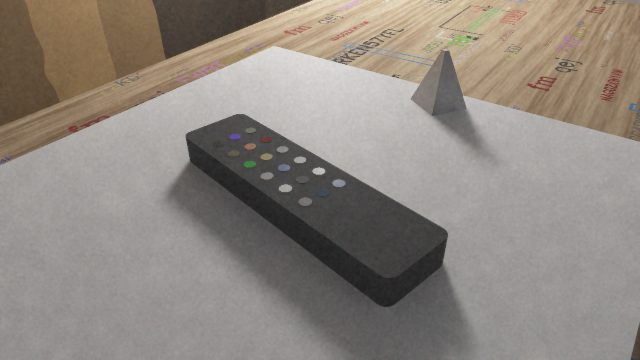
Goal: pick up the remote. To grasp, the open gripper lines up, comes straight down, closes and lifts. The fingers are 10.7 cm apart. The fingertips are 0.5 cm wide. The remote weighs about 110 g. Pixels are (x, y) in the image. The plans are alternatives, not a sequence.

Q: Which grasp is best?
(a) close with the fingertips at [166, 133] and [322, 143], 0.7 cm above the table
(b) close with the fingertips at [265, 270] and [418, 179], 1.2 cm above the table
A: (b)
